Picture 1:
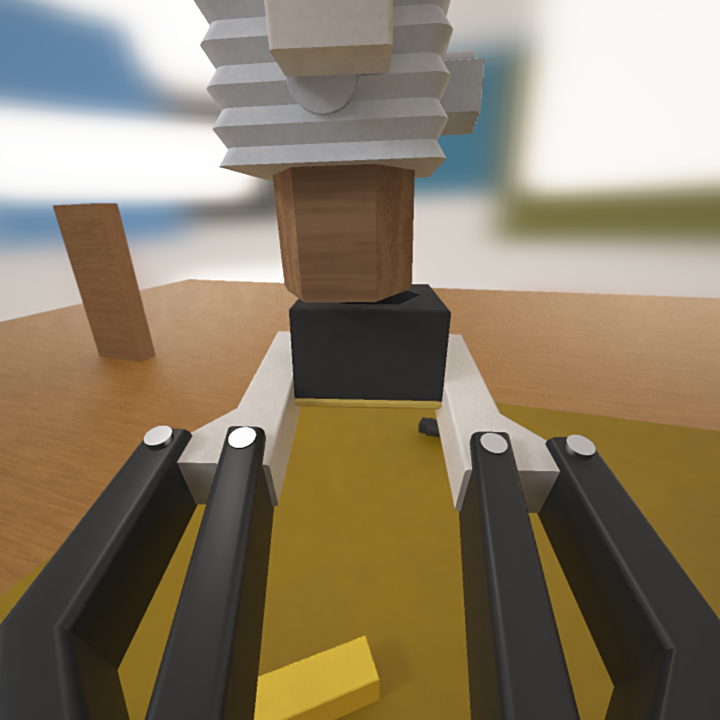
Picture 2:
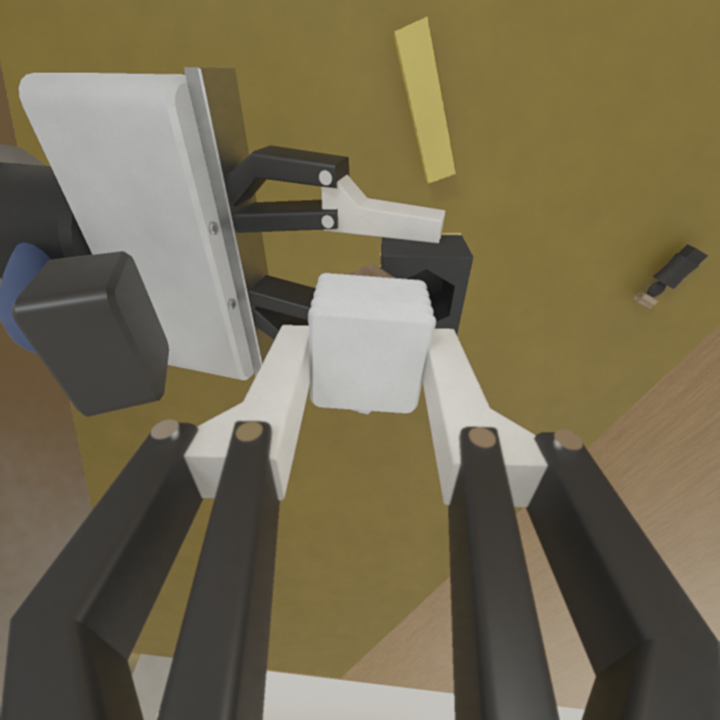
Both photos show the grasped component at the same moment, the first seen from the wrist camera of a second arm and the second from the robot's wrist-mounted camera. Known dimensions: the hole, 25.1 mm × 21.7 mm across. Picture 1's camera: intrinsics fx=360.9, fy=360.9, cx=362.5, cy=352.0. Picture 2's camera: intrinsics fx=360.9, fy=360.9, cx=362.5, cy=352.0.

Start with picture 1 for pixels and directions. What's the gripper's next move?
Tilt the grasped component's rear end 2° right, pivoting on its tip. Roll it 4° counterclockwise, as seen from its rear end. Move the grasped component 5 mm right and 20 mm away from the camera. Then guide it straight in.
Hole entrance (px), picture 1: (370, 294)
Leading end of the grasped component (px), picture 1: (347, 290)
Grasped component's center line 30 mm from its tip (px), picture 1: (339, 107)
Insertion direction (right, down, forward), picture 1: [-0.01, 0.93, 0.36]
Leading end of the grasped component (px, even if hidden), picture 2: (369, 295)
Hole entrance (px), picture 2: (422, 300)
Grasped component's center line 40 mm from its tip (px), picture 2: (367, 365)
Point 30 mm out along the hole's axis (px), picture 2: (433, 350)
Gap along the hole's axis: 5 mm
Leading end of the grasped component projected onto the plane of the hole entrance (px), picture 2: (369, 288)
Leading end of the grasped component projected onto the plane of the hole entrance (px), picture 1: (347, 314)

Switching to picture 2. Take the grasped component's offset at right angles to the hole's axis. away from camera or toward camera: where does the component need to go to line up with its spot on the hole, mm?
away from camera, 7 mm
